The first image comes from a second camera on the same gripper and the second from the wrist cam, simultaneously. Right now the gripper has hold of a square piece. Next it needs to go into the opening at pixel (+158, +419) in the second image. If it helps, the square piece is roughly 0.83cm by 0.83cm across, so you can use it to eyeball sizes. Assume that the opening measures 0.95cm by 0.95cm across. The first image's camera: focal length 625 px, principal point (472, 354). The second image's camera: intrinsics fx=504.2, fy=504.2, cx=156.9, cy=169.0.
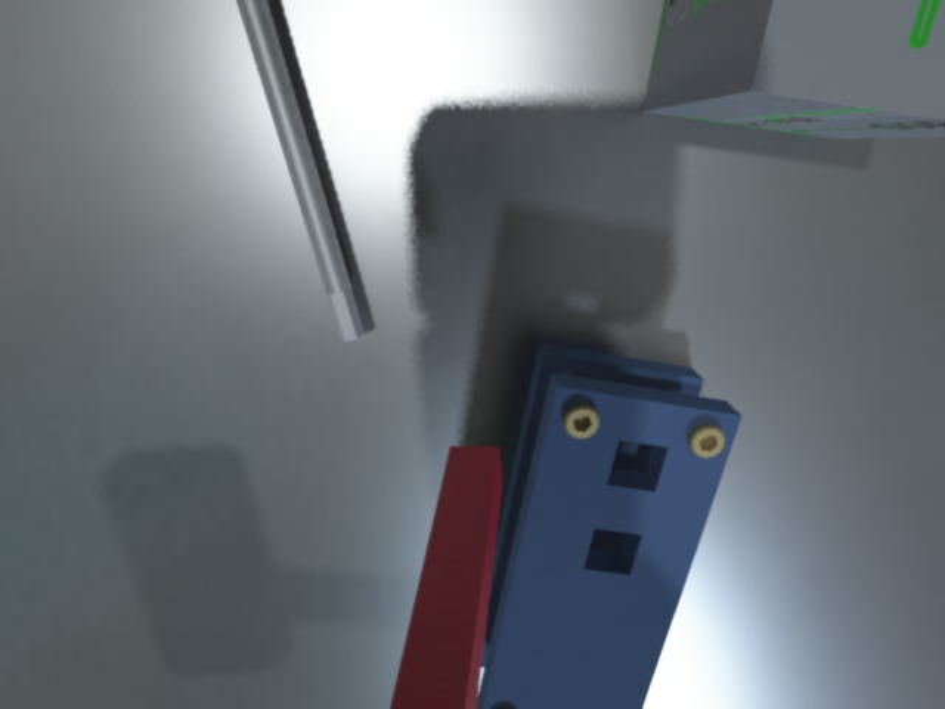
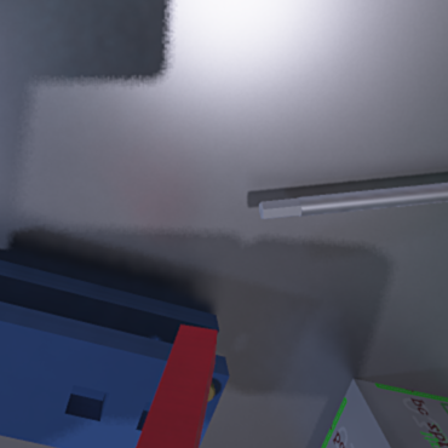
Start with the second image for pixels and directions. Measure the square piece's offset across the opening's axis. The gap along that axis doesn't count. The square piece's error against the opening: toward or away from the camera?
Toward

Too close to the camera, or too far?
Too close.

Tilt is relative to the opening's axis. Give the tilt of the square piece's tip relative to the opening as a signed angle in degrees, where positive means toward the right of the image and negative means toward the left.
+12°

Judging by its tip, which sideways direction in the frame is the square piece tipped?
Right

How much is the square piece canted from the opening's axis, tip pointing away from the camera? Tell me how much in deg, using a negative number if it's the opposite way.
11

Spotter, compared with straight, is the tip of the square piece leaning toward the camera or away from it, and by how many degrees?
Away from the camera, 11°

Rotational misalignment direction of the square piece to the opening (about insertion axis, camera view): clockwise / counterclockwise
counterclockwise

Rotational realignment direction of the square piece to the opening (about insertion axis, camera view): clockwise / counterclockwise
clockwise

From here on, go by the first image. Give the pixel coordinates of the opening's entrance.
(637, 466)

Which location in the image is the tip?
(476, 462)

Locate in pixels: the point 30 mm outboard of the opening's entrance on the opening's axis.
(694, 569)

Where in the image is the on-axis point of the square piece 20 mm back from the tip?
(460, 556)

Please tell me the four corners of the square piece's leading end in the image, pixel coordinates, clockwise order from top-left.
(453, 446), (496, 446), (499, 478), (458, 477)

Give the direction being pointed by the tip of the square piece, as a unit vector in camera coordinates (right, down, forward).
[0.12, -0.54, 0.84]

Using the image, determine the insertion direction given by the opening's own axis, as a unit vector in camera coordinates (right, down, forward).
[-0.02, -0.32, 0.95]

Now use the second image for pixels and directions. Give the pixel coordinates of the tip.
(198, 343)

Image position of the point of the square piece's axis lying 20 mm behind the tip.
(184, 394)

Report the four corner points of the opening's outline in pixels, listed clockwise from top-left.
(146, 401), (181, 409), (170, 437), (135, 429)

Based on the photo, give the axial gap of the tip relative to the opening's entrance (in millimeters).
7.6

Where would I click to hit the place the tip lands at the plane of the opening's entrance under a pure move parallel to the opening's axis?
(195, 323)

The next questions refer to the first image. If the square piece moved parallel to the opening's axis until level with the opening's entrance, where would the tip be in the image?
(475, 442)
